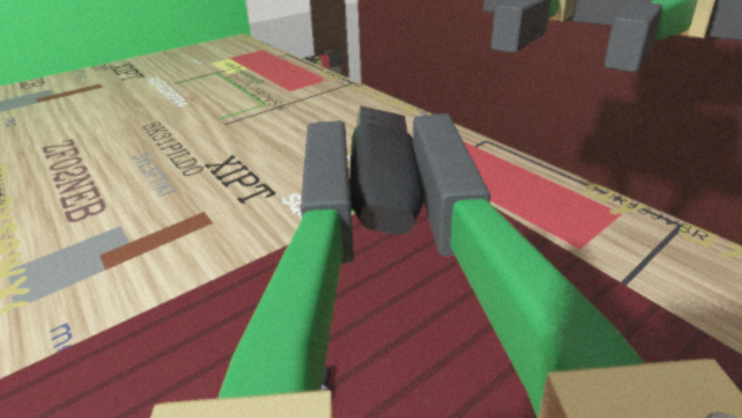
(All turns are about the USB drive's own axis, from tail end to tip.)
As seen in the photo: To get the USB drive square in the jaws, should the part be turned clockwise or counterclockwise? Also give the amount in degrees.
16° counterclockwise

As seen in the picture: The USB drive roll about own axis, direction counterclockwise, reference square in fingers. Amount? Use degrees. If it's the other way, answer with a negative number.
-16
